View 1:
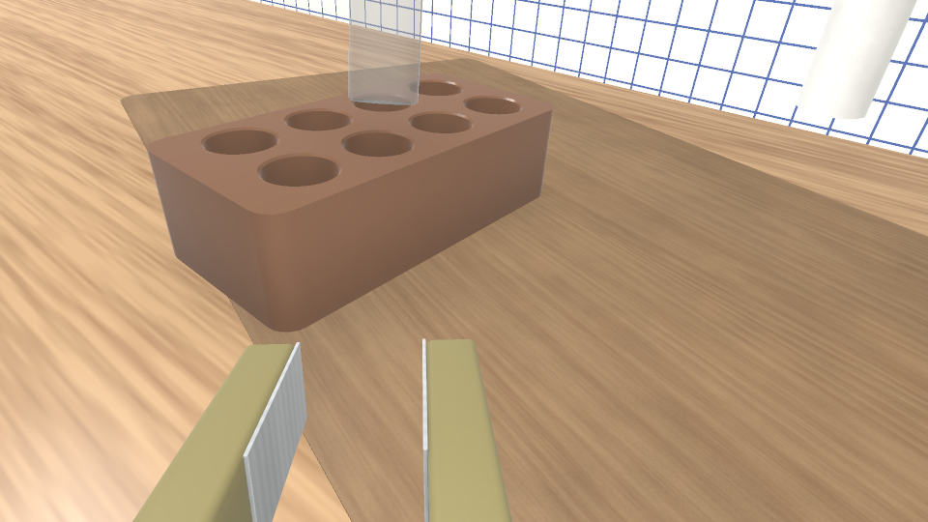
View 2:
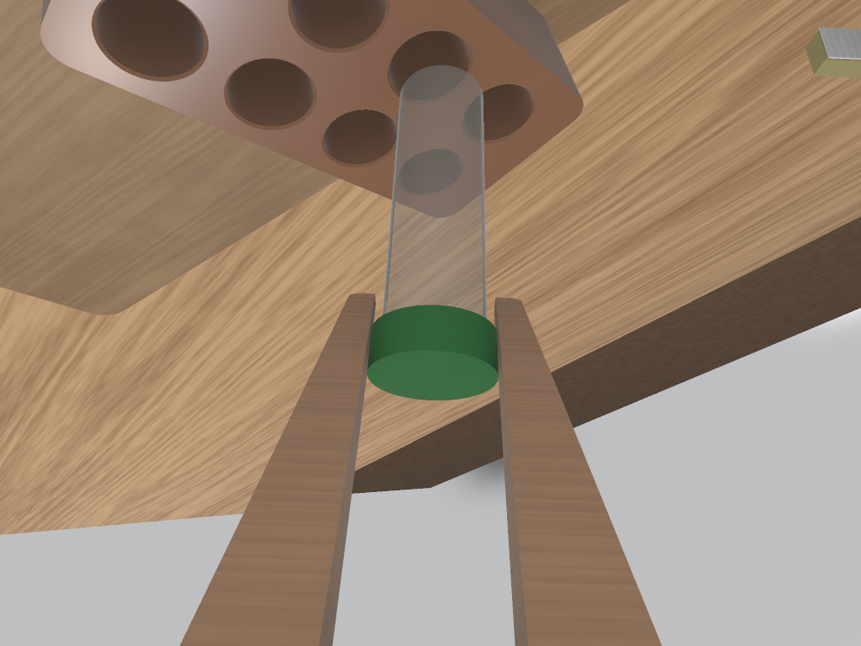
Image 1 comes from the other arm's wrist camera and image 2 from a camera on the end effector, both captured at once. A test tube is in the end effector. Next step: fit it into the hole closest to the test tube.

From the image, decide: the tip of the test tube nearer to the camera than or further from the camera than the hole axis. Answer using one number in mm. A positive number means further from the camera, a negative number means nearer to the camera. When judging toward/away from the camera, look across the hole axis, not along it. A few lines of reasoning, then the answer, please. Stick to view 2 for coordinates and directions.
View 2: leading end at (441, 98), hole at (430, 69)
View 1: leading end at (383, 102), hole at (378, 142)
Let g be the gap along the axis, d the offset away from view 2's camera, and s the offset to the right in view 2
s ≈ 0.6 mm
In view 2 it looks 9.5 mm out along the axis: 0.68 g + 0.74 d = 9.5
In view 1 it looks 15.4 mm out along the axis: 0.93 g - 0.07 d - 0.35 s = 15.4
Solving: g = 16.6 mm, d = -2.4 mm
So: -2.4
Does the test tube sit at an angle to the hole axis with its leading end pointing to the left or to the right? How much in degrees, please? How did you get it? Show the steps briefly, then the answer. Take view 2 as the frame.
Leading end at (441, 98)
50 mm back along its center line: (437, 221)
If it were straight, that would be at (481, 221)
The difference has a component of 40.8 px to the left
At about 3.46 px/mm, that's 40.8 / 3.46 = 11.8 mm
Its tail end leans asin(11.8 / 50) = 14° that way, so its leading end points to the right
So: 14° right
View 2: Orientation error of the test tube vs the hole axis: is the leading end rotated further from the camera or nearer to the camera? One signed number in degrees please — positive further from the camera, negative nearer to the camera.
+6
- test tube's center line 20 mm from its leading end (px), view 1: (384, 48)
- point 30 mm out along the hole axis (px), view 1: (376, 67)
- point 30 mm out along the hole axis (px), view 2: (451, 134)
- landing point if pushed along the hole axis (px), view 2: (430, 63)
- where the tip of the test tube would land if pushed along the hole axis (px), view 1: (384, 142)
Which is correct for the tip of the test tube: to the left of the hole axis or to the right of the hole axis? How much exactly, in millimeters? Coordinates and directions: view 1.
2.4 mm right
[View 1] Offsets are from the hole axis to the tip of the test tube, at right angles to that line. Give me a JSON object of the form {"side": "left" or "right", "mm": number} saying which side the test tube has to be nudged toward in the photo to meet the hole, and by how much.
{"side": "left", "mm": 2.4}
